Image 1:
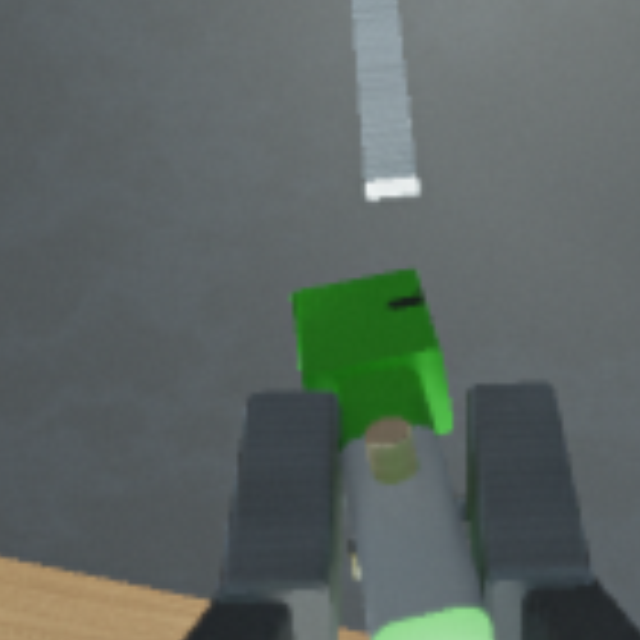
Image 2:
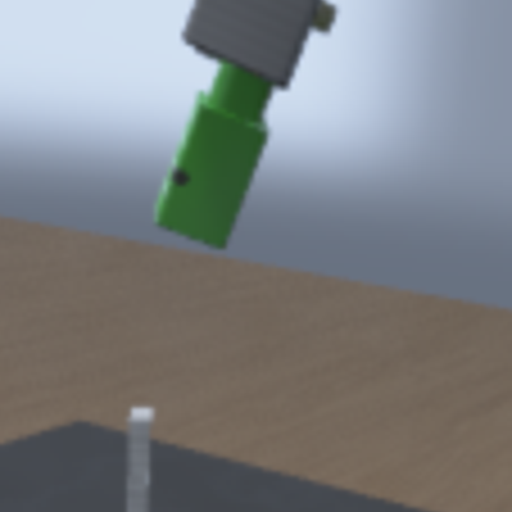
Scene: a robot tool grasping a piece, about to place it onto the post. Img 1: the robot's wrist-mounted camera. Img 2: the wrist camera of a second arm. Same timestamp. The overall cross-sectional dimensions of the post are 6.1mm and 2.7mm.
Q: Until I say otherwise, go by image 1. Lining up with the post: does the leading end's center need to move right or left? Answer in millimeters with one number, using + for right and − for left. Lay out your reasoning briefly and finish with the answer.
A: Leading end at (360, 317), post at (391, 187)
Gap along the axis ≈ 24.8 mm
Pushed straight on, it lands at (350, 158)
Its miss has a component of 38.8 px left
Scale that way ≈ 8.58 px/mm
Offset = 38.8 / 8.58 = 4.5 mm
Answer: 4.5

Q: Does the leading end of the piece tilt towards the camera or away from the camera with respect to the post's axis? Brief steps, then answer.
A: If it were straight, the piece would be seen about 48° from end-on
It's seen about 30° from end-on
Its tail end leans 48 - 30 = 18° towards the camera, so its leading end points away from the camera
Answer: away

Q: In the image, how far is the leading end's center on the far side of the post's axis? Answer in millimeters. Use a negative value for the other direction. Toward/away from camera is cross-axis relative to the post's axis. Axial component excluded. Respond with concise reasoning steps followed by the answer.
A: Image 1: leading end at (360, 317), post at (391, 187)
Image 2: leading end at (189, 226), post at (140, 413)
Let g be the gap along the axis, d the offset away from image 1's camera, and s the offset to the right in image 1
s ≈ -4.5 mm
In image 1 it looks 13.0 mm out along the axis: 0.68 g + 0.74 d + 0.02 s = 13.0
In image 2 it looks 25.0 mm out along the axis: 0.96 g + 0.02 d - 0.28 s = 25.0
Solving: g = 24.8 mm, d = -5.1 mm
Answer: -5.1

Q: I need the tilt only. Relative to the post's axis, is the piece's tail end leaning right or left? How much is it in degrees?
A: right, 5 degrees

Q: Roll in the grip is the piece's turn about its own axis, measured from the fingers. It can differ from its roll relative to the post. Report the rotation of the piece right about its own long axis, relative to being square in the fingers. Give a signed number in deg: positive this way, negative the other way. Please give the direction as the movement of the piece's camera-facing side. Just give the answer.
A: -7

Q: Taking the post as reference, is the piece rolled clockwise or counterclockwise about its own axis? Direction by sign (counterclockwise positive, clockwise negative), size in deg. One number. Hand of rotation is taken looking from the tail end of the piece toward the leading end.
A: 1

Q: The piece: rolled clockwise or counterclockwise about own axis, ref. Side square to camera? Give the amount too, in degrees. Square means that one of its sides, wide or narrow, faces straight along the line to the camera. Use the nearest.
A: clockwise, 2 degrees

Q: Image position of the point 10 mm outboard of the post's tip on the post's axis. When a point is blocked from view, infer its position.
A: (397, 247)

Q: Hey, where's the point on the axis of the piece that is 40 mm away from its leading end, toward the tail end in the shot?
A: (416, 573)

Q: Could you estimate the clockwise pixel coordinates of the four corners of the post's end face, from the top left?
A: (364, 182), (416, 176), (418, 193), (367, 199)

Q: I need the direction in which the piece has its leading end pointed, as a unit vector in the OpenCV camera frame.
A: [-0.22, -0.44, 0.87]

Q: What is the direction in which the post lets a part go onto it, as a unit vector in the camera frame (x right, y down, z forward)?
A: [-0.13, -0.70, 0.70]

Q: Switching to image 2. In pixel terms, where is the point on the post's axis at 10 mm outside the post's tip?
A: (143, 340)

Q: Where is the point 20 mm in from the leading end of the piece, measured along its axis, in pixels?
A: (244, 83)

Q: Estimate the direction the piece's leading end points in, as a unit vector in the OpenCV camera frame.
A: [-0.40, 0.86, 0.31]

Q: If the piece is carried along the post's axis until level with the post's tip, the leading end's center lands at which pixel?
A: (181, 406)

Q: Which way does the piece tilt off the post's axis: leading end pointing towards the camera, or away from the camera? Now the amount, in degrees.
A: away, 6 degrees

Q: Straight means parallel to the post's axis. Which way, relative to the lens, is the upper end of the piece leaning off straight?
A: Toward the lens

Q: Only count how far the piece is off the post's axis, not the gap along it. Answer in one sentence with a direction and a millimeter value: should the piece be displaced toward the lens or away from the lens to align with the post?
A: It should be displaced 4.2 mm toward the lens.

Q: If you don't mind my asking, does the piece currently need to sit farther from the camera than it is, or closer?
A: closer

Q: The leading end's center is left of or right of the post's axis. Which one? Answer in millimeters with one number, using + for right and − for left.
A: 5.3

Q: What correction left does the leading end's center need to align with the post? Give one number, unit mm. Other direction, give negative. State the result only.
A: 5.3
